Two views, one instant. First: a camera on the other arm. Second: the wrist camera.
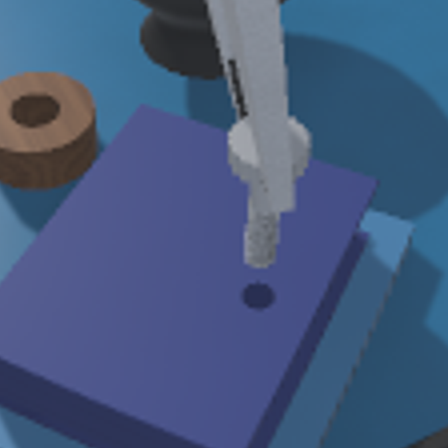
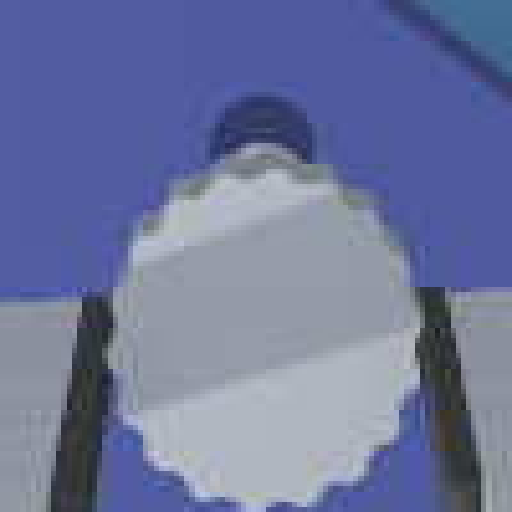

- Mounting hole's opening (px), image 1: (258, 296)
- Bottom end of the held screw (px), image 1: (260, 257)
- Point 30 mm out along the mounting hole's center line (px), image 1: (264, 222)
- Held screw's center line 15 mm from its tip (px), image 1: (263, 218)
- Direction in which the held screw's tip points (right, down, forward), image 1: [-0.02, 0.79, 0.62]
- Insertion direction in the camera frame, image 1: [-0.02, 0.79, 0.62]
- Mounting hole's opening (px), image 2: (262, 151)
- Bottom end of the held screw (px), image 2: (263, 194)
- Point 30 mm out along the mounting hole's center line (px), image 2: (263, 227)
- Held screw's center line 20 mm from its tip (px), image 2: (263, 252)
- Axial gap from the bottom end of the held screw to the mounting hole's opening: 16.6 mm
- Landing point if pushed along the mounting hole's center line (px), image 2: (262, 154)
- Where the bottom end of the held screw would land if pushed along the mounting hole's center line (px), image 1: (257, 296)
